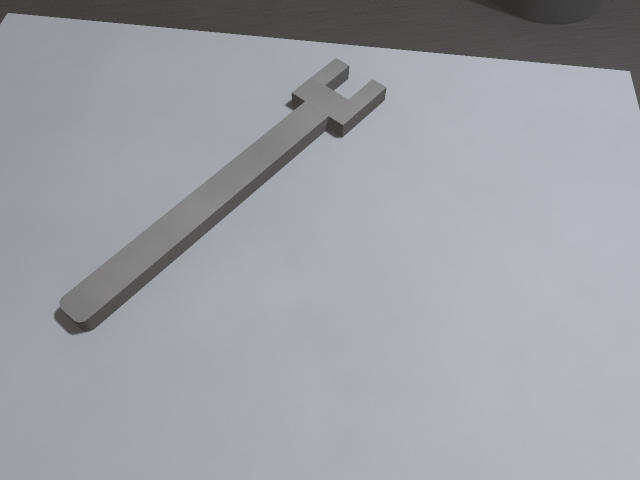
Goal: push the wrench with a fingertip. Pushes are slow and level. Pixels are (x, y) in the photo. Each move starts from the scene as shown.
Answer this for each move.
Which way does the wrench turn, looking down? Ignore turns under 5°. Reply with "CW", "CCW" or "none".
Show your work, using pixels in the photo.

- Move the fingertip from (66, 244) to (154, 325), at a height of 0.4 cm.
Center of mass: (249, 170)
Looking along the push, its line passes 7.6 cm right of the center of mass.
Pushing on the right turns it counterclockwise.
Answer: CCW

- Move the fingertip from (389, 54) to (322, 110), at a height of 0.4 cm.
Center of mass: (249, 170)
The line of the push goes through the center of mass.
That leaves almost no lever to turn it.
Answer: none
